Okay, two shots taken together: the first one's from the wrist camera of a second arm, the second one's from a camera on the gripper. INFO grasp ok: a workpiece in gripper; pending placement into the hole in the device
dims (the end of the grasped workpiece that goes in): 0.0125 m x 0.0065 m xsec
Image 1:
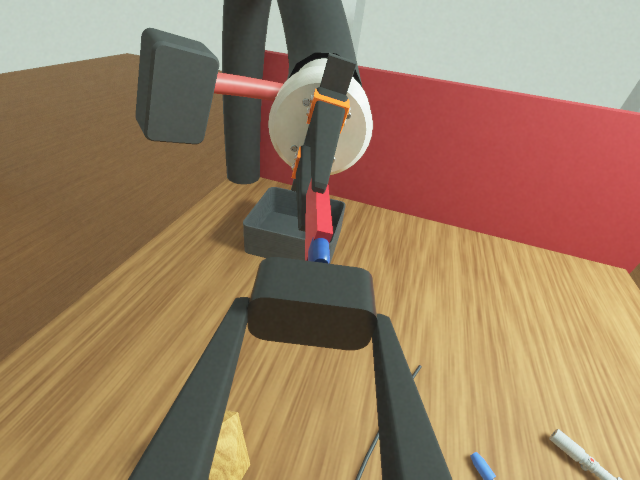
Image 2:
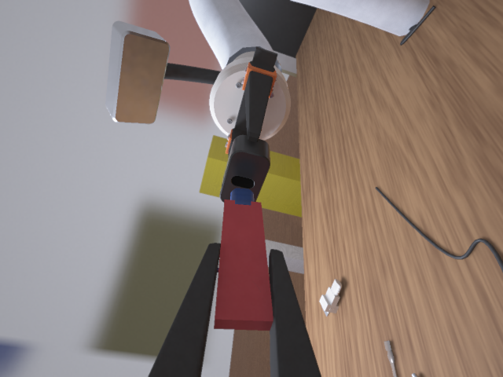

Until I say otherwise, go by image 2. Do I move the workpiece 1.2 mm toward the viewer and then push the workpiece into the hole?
Not yet. Swing the workpiece's tail end 4° to the left and 3° away from the viewer, pivoting on its tip. Turn it 9° clockwise, as seen from its tail end. Then make that move, and push it straight in.
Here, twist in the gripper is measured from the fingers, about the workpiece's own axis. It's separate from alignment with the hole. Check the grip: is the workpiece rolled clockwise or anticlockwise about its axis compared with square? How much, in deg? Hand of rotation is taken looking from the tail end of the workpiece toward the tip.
0°
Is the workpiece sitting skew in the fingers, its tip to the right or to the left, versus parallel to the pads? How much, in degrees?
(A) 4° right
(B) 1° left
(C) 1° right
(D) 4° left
D
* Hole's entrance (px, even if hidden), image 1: (314, 282)
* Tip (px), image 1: (318, 269)
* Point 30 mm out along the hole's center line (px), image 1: (318, 230)
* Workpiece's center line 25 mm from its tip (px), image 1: (317, 229)
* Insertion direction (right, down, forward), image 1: [-0.06, 0.63, -0.77]
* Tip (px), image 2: (242, 192)
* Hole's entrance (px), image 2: (242, 182)
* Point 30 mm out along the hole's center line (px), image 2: (238, 221)
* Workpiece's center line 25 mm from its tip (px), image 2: (242, 225)
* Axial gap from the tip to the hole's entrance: 7.3 mm
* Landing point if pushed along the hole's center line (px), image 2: (243, 184)
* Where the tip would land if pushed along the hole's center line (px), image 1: (317, 283)
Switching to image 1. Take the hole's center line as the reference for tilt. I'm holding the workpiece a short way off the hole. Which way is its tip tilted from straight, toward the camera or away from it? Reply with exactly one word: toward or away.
toward
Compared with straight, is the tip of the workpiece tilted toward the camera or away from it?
The tip is tilted 3° toward the camera.
